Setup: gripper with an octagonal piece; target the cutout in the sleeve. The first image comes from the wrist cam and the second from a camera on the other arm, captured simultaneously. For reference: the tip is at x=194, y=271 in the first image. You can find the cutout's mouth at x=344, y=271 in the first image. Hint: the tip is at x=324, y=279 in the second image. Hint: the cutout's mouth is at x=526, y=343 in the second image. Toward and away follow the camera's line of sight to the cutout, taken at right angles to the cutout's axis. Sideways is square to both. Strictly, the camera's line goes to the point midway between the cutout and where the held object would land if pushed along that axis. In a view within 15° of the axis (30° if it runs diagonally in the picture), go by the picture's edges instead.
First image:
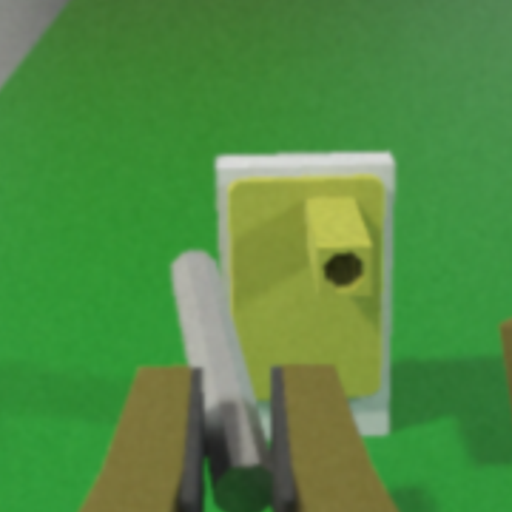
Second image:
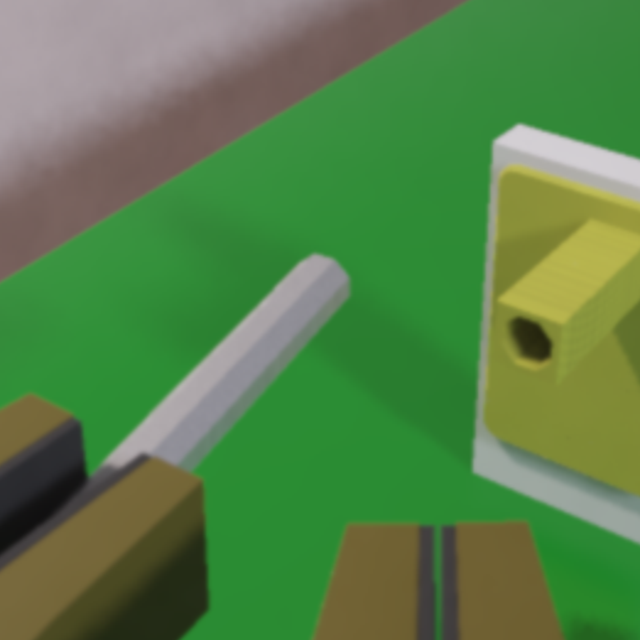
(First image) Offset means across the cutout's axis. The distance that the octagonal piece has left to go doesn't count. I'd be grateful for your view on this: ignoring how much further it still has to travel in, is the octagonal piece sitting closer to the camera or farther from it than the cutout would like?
closer
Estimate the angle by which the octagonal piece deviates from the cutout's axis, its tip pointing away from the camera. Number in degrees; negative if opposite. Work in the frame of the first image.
-4
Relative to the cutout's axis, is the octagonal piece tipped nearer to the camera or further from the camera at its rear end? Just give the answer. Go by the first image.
Further
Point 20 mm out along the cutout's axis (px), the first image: x=355, y=313
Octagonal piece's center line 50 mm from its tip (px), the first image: x=229, y=420
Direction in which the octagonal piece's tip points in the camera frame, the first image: [-0.19, -0.34, 0.92]
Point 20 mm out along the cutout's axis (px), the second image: x=457, y=408
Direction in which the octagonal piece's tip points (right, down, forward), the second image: [0.38, -0.50, 0.78]
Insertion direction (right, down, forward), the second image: [0.50, -0.41, 0.76]
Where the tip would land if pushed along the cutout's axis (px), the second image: x=362, y=253
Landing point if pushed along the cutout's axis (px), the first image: x=196, y=252
